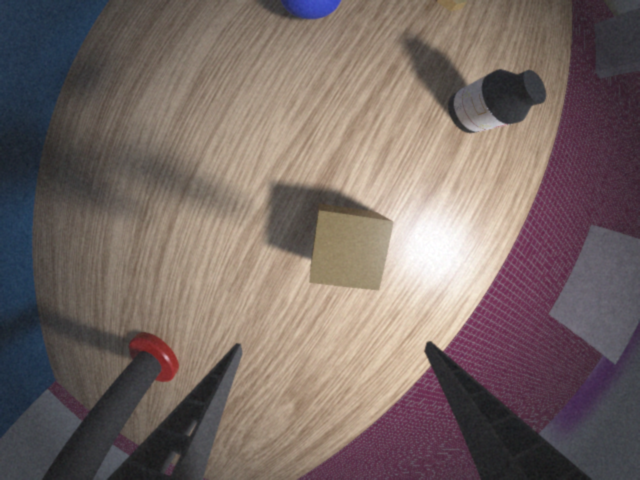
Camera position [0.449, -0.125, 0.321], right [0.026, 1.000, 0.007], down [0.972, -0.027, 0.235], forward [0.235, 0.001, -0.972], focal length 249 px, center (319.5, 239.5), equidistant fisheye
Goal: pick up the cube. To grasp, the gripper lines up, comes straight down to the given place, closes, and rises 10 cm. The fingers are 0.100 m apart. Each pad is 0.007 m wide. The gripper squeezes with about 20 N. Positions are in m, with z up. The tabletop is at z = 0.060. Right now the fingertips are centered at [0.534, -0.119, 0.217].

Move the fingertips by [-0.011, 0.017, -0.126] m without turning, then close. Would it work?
Yes.

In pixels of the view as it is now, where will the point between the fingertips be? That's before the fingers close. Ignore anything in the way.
[344, 258]

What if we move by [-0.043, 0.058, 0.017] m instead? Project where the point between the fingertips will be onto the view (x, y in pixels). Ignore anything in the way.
[469, 283]

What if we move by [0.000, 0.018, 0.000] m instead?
[370, 350]
